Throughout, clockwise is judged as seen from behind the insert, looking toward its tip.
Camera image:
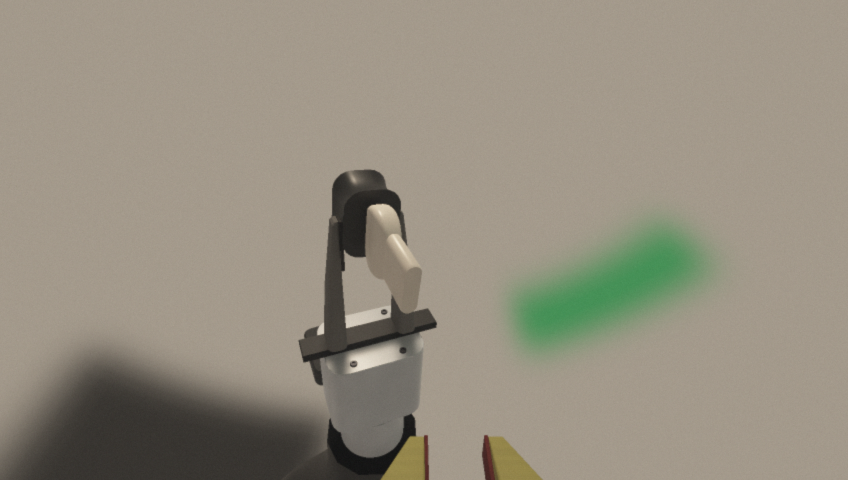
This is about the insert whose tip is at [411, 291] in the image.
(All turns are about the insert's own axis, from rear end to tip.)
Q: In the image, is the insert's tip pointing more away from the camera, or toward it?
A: toward
